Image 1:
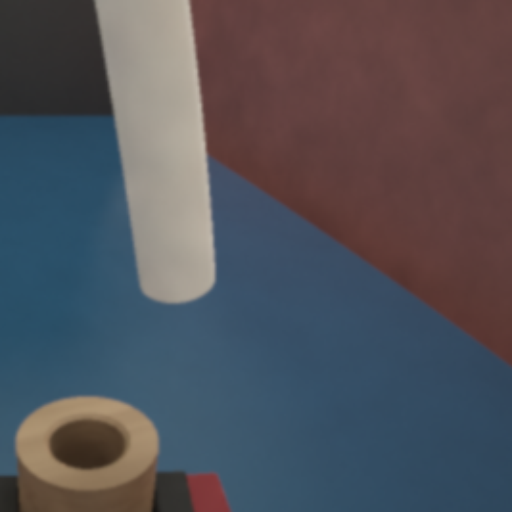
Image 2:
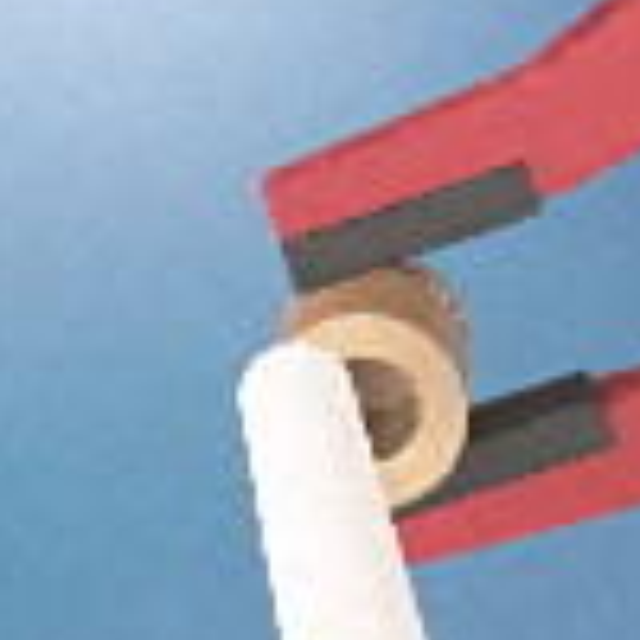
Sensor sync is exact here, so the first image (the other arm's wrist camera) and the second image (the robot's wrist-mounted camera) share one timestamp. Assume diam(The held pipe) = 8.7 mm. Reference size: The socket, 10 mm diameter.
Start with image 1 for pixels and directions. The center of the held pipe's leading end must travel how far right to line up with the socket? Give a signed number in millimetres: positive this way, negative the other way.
-10.0

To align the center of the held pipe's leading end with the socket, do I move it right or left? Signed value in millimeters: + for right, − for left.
-10.0

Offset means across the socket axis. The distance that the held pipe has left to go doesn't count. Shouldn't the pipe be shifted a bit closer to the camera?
Yes

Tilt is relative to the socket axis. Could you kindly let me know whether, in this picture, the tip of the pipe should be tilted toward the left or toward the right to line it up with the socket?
The tip should be tilted toward the left.

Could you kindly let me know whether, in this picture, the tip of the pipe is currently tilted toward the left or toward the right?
The tip is tilted toward the right.

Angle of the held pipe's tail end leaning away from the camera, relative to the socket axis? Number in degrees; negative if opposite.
-9

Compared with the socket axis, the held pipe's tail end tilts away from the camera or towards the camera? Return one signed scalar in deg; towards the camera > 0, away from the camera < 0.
9

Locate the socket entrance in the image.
(87, 439)

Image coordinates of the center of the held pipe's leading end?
(177, 278)

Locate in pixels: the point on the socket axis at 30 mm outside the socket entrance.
(89, 229)

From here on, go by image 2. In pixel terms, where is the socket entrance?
(363, 414)

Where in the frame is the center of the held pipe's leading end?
(296, 394)

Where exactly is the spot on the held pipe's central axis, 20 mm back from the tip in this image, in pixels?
(324, 515)

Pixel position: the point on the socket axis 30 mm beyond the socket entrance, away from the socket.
(344, 541)

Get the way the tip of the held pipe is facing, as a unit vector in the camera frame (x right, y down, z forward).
[-0.13, -0.32, 0.94]

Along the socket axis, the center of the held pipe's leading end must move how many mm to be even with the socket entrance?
23.1 mm

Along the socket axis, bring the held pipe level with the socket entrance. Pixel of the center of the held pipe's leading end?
(316, 311)

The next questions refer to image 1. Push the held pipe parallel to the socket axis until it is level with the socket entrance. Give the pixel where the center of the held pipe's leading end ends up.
(164, 431)
